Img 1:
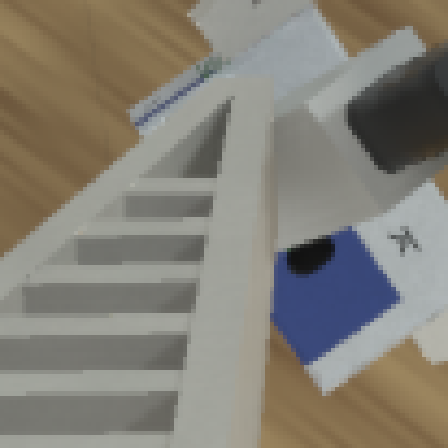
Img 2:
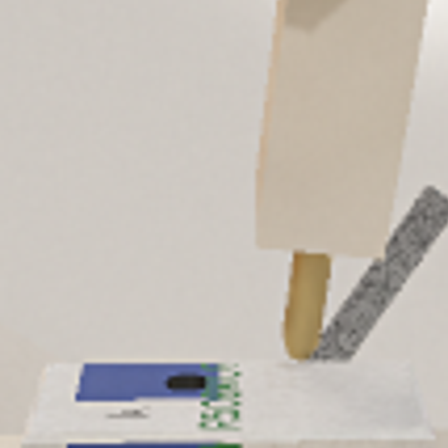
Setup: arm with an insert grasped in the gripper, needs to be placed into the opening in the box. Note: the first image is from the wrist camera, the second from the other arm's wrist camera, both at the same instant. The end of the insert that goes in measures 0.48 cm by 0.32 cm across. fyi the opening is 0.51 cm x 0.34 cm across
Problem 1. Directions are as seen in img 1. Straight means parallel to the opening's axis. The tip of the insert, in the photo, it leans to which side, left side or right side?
left
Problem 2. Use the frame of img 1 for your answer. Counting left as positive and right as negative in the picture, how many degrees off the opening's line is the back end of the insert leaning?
-11°
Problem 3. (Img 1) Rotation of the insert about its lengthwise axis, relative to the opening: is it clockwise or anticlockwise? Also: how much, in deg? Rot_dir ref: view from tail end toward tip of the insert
0°
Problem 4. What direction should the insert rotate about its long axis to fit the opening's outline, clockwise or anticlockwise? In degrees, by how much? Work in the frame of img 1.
0°
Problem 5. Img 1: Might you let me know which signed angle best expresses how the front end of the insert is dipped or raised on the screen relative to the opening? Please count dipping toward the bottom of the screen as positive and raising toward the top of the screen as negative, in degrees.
+16°
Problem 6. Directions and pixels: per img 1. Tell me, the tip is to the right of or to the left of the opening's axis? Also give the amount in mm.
Left, 8 mm
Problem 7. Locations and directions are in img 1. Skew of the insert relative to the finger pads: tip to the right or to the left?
Left
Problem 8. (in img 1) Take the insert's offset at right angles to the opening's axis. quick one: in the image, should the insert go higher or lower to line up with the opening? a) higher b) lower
b
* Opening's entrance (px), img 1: [310, 254]
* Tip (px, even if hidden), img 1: [230, 195]
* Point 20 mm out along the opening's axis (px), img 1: [340, 293]
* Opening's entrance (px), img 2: [186, 382]
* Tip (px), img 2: [298, 350]
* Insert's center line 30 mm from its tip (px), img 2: [346, 23]
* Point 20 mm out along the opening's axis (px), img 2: [182, 144]
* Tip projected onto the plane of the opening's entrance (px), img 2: [298, 371]
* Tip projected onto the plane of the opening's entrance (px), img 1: [228, 192]
